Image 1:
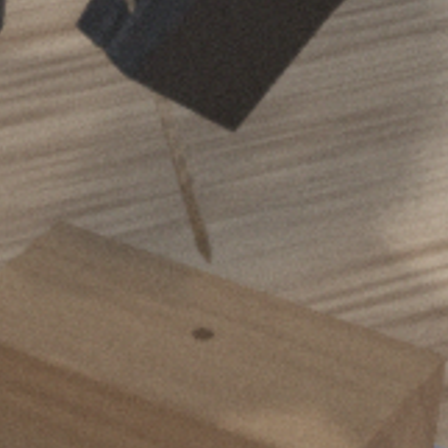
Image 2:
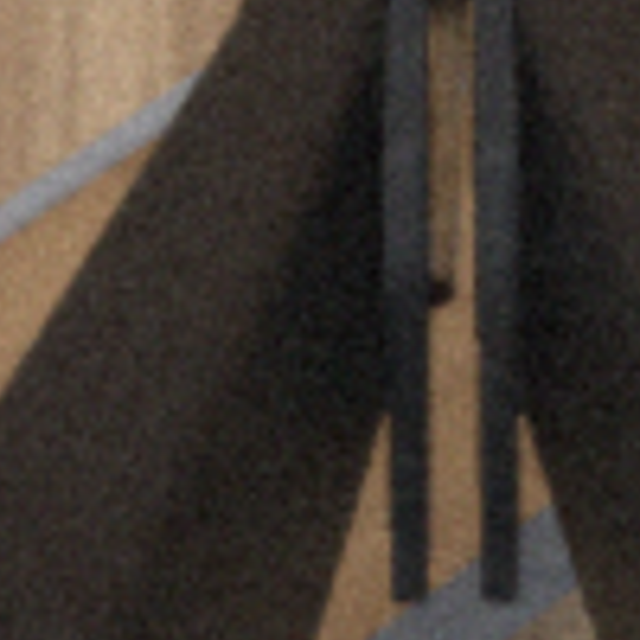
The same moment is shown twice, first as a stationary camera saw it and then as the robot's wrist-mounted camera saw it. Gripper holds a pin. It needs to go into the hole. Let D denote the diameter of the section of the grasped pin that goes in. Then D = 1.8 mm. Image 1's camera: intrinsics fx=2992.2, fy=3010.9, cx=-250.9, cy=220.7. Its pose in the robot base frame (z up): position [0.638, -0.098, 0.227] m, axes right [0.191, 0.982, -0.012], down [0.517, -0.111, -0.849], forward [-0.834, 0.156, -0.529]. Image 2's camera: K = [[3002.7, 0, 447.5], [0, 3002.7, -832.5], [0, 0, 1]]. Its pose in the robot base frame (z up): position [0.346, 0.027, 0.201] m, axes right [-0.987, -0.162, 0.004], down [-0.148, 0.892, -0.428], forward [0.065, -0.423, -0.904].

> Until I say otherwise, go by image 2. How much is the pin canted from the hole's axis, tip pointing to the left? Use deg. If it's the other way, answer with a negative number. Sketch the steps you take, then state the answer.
Tip at (441, 276)
20 mm back along its center line: (446, 104)
If it were straight, that would be at (442, 236)
The difference has a component of 3.4 px to the right
At about 20.8 px/mm, that's 3.4 / 20.8 = 0.2 mm
Its top leans asin(0.2 / 20) = 1° that way, so its tip points to the left
Answer: 1
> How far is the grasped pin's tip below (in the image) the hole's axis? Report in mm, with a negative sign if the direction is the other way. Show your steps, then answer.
Tip at (441, 276), hole at (434, 284)
Gap along the axis ≈ 9.8 mm
Pushed straight in, it lands at (441, 292)
Its miss has a component of 8.2 px toward the bottom of the picture
Scale that way ≈ 18.83 px/mm
Offset = 8.2 / 18.83 = 0.4 mm
Answer: 0.4
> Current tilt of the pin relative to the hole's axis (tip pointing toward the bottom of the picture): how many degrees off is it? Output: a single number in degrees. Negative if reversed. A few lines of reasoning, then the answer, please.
Tip at (441, 276)
20 mm back along its center line: (446, 104)
If it were straight, that would be at (442, 236)
The difference has a component of 134.7 px toward the top of the picture
At about 21.77 px/mm, that's 134.7 / 21.77 = 6.2 mm
Its top leans asin(6.2 / 20) = 18° that way, so its tip points toward the bottom of the picture
Answer: 18
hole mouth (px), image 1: (202, 333)
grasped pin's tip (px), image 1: (209, 264)
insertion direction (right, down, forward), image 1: [0.01, 0.85, 0.53]
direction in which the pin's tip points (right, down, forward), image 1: [0.30, 0.75, 0.59]
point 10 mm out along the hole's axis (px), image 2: (434, 267)
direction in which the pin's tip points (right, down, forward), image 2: [-0.01, 0.69, 0.73]
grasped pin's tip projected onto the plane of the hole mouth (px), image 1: (204, 331)
